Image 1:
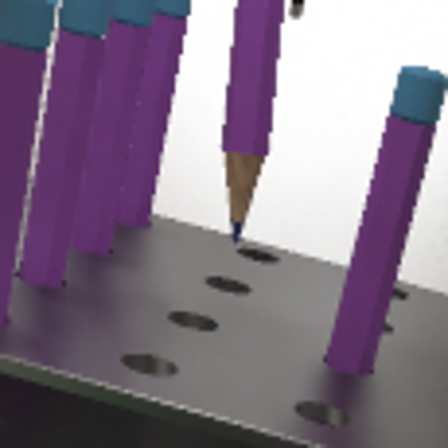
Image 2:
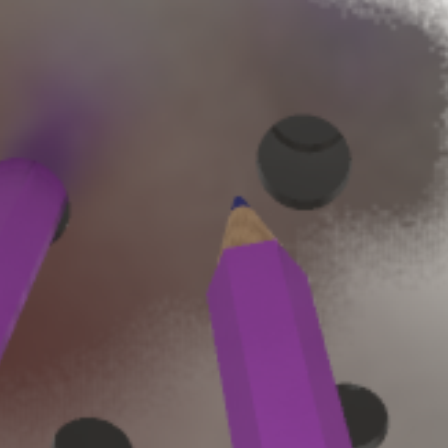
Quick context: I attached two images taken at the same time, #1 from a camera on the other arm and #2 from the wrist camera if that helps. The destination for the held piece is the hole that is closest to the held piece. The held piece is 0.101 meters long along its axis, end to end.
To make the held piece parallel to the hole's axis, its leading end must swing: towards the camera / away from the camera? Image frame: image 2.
Away
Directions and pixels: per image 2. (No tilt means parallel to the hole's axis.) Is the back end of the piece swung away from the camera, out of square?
Yes
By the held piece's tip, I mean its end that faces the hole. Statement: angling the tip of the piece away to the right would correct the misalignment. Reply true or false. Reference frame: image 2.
true
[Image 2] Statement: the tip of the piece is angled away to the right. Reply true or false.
false
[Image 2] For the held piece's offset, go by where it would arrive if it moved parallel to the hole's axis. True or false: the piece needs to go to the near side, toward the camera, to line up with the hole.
False
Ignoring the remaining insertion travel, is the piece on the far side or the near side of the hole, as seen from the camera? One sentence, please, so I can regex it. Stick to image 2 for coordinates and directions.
It is on the near side.
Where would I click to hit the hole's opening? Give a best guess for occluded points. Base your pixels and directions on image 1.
(193, 321)
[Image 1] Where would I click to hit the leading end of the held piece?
(235, 243)
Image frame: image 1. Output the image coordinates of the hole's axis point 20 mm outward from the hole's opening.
(212, 231)
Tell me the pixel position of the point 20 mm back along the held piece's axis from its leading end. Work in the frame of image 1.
(245, 144)
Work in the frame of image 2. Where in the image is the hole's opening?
(303, 163)
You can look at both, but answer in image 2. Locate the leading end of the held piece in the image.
(238, 200)
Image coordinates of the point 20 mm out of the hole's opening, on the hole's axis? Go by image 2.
(298, 224)
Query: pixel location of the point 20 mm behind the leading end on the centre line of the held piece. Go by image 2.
(258, 293)
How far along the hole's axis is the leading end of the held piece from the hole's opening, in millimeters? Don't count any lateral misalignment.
20 mm
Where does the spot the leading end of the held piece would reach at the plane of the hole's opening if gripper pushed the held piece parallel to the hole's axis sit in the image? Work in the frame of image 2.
(249, 140)
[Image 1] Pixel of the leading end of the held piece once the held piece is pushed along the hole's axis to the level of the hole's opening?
(215, 332)
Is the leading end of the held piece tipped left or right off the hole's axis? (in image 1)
Right
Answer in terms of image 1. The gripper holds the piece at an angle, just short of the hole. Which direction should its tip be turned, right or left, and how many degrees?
Left, 6.5 degrees
